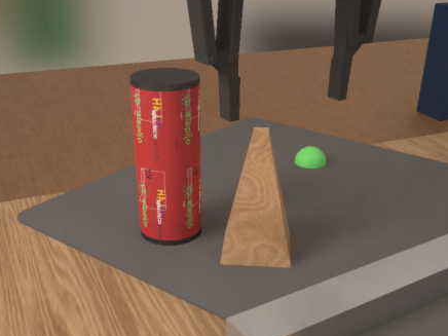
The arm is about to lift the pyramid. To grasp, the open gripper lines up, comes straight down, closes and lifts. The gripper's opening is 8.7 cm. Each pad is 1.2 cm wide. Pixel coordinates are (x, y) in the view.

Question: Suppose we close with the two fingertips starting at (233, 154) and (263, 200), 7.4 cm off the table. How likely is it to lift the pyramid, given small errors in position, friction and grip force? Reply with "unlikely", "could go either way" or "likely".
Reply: unlikely
